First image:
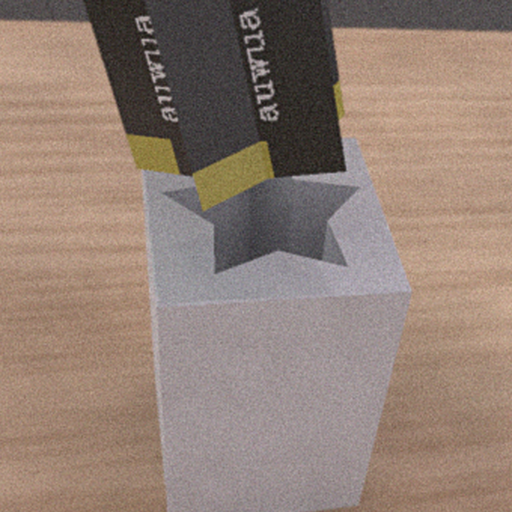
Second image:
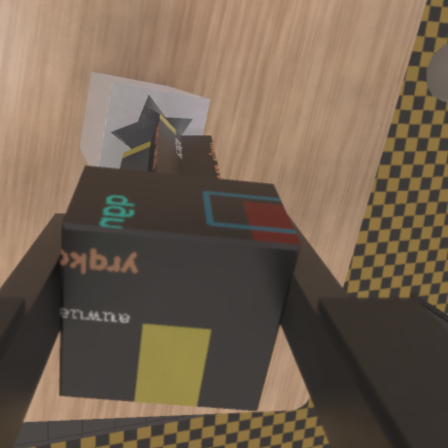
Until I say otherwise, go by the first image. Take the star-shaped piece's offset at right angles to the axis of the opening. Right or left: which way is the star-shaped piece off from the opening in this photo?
It's off to the left.
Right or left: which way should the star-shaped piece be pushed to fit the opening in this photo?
It should be pushed to the right.
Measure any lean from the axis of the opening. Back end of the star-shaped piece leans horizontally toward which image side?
Left
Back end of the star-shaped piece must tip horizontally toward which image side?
Right
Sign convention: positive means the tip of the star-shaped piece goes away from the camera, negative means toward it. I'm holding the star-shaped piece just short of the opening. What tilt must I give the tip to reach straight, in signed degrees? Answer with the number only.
12
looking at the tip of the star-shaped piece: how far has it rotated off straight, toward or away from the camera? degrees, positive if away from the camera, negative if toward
-12°
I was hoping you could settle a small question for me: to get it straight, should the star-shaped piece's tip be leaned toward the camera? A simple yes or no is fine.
No
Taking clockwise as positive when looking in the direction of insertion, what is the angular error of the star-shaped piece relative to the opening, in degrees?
-7°
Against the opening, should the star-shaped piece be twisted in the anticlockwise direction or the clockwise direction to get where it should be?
clockwise
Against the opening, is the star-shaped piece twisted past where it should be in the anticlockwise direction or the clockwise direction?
anticlockwise
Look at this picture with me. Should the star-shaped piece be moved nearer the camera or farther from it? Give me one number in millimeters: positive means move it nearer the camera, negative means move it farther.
-5.1 mm
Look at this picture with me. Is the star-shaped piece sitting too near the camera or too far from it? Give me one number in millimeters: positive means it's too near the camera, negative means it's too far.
+5.1 mm
